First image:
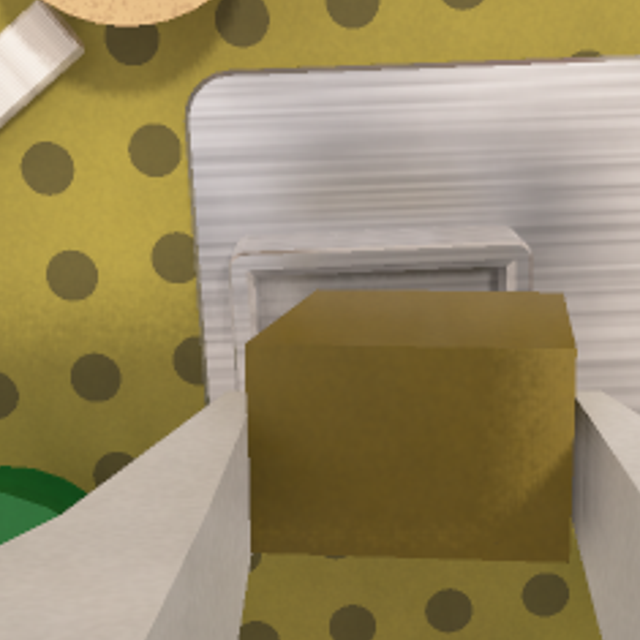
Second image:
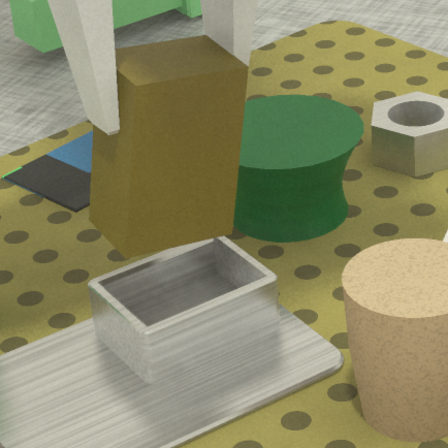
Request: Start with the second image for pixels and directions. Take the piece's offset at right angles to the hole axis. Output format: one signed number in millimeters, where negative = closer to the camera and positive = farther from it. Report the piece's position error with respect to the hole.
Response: -4.9

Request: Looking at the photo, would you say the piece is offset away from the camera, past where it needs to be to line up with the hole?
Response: No

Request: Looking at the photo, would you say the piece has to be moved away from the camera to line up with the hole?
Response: Yes

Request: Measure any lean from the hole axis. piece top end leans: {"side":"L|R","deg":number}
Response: {"side":"R","deg":9.2}

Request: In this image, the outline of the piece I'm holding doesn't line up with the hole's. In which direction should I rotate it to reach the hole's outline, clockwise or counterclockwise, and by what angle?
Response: Counterclockwise, 1.9°.

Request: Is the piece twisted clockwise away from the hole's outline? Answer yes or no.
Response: Yes

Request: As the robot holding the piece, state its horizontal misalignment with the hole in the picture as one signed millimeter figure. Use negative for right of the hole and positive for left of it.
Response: +3.7 mm
